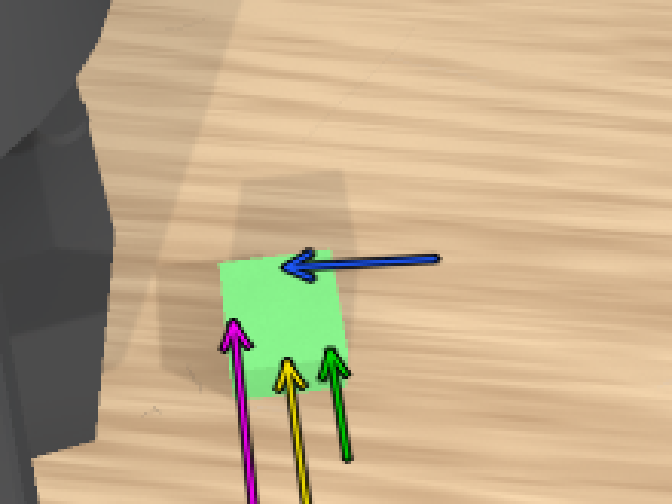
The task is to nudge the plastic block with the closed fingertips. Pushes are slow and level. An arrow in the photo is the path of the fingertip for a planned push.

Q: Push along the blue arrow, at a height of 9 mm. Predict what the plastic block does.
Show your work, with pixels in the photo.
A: The push goes from (435, 258) to (286, 267).
In the photo, it goes mostly left.
The center of mass is at (283, 325). Projected to the push's height, it's at (282, 318).
The push's line passes above the center of mass.
Pushing left, above the center of mass, turns it counterclockwise.
Answer: It slides, and turns counterclockwise by about 35° (seen from above).
